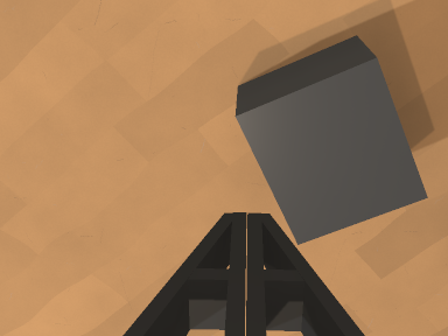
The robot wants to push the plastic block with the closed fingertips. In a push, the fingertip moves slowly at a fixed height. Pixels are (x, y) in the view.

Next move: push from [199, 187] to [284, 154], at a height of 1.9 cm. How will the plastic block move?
It slides along with almost no turn.

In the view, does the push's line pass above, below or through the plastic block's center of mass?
Through it

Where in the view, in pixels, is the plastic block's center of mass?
[327, 138]

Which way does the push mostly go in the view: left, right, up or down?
right
